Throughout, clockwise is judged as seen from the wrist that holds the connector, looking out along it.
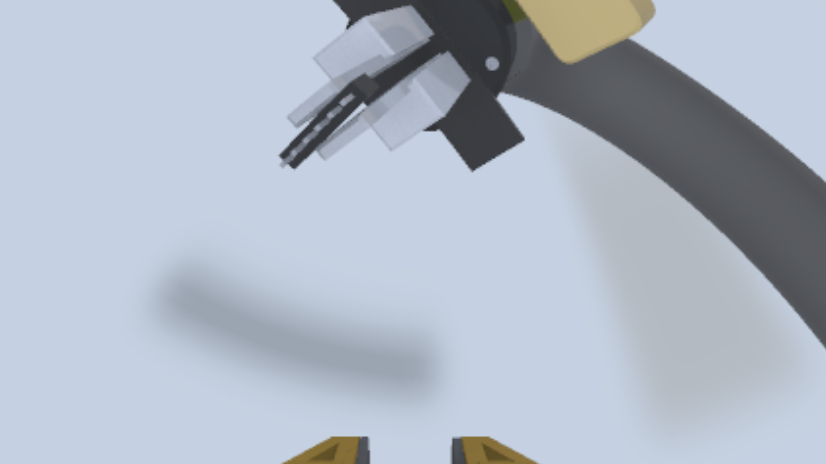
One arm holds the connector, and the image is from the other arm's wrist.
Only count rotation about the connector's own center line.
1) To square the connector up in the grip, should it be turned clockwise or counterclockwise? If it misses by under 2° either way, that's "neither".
counterclockwise
